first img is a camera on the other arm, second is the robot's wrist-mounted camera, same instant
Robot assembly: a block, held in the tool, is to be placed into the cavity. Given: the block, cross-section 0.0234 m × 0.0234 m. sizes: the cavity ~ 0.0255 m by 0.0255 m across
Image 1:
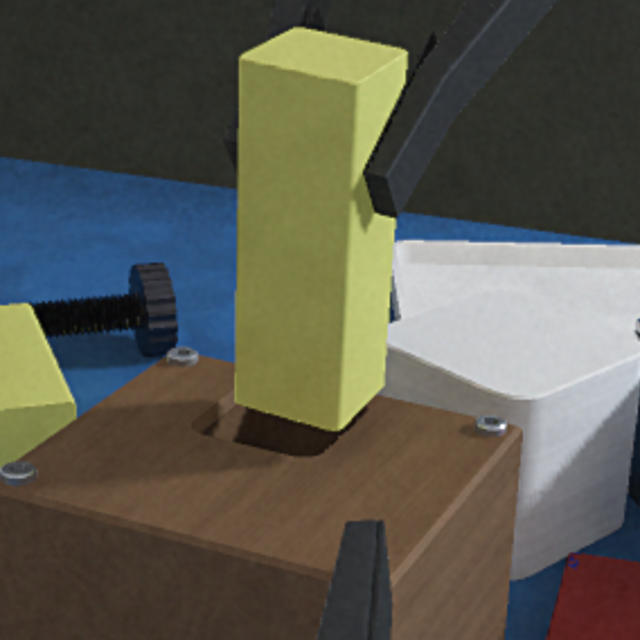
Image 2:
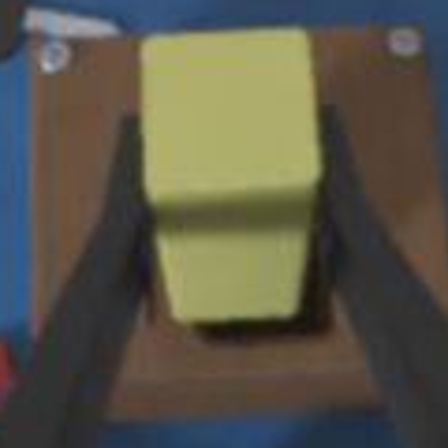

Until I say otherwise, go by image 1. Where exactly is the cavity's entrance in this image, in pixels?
(281, 416)
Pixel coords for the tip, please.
(310, 393)
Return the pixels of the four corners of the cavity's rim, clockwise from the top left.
(195, 428), (254, 381), (363, 405), (310, 455)
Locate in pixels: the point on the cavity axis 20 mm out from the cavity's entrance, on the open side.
(281, 327)
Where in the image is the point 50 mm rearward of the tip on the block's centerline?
(320, 158)
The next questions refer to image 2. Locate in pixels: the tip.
(233, 258)
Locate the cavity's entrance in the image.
(268, 270)
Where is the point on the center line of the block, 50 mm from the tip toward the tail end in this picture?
(230, 160)
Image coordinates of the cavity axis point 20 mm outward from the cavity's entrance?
(276, 244)
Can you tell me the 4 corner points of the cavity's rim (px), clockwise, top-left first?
(199, 210), (328, 204), (338, 331), (205, 338)
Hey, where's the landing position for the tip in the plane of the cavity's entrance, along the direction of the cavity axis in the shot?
(231, 267)
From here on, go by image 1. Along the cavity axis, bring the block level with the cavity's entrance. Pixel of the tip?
(309, 425)
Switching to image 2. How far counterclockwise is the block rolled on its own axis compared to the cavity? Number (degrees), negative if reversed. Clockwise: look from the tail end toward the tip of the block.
0
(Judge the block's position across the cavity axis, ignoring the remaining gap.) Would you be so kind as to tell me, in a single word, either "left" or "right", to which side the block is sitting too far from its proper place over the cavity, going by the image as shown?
left
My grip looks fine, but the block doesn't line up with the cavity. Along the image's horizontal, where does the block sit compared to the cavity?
To the left of it.
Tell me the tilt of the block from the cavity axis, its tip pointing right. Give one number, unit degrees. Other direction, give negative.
3
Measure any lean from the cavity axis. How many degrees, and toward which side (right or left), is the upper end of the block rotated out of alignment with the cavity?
3° to the left
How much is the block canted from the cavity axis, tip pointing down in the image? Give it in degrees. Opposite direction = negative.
3
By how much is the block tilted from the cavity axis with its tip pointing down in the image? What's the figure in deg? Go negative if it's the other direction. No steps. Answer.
3
